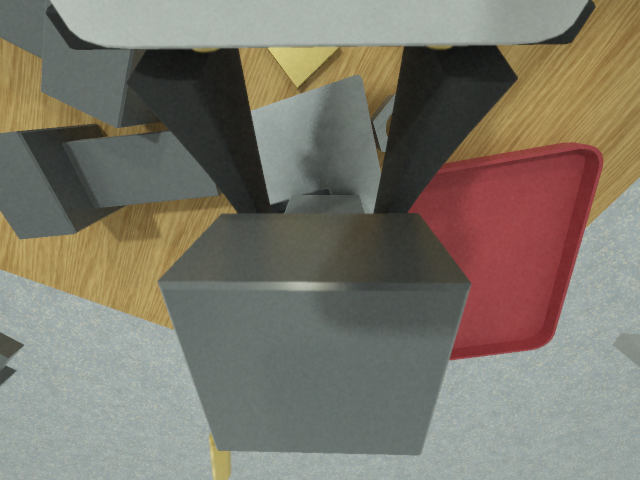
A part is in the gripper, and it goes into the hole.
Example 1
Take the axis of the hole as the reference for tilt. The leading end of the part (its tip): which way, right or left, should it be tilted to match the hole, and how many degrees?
Left, 2.0°
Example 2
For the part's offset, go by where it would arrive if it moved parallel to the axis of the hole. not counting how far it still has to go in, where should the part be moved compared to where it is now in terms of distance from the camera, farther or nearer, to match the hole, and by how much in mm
farther, 4.1 mm
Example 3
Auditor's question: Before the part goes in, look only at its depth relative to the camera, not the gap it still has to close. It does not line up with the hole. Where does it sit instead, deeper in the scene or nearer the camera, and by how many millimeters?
Nearer the camera, 4.1 mm
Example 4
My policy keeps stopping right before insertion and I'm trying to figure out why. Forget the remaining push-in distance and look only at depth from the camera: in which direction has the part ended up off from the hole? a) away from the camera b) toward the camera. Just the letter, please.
b
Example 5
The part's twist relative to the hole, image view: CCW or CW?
CW
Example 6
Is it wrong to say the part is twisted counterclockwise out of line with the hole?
Yes
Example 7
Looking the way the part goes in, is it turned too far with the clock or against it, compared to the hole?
With it
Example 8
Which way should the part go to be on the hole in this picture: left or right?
left
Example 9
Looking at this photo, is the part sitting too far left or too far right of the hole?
It's sitting too far right.
